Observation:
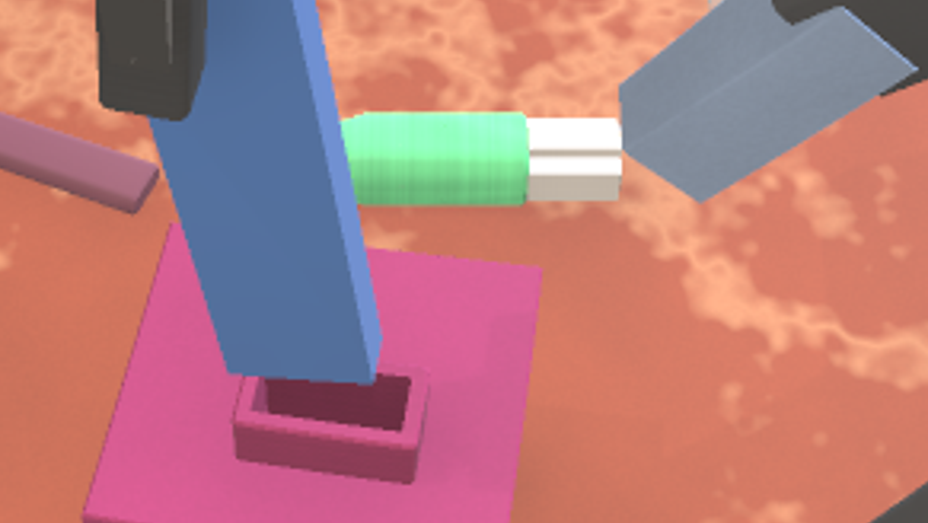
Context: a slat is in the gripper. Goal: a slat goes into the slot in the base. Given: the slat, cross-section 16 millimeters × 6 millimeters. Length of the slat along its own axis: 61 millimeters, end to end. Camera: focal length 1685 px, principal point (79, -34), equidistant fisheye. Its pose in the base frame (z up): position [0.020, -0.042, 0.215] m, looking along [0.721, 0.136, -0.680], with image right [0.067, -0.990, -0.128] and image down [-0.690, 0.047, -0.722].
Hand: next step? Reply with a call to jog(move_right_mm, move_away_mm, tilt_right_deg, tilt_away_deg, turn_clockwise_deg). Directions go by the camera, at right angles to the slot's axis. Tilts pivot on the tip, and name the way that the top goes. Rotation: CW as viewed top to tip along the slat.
jog(2.7, 1.1, 7, -3, 0)
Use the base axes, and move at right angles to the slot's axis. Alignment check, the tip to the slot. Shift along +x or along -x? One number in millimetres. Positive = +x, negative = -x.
1.1
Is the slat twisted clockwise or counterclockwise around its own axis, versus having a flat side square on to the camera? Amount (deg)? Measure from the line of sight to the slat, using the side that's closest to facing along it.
22.4° clockwise
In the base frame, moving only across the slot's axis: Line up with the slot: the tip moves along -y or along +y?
-y
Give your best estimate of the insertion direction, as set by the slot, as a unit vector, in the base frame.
[0.00, 0.00, -1.00]
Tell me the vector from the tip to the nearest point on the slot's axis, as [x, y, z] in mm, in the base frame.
[1.1, -2.7, 0.0]
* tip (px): (305, 357)
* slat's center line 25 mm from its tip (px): (268, 209)
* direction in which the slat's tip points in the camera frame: [0.24, 0.75, 0.62]
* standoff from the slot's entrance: 9.6 mm
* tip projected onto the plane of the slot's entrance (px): (307, 403)
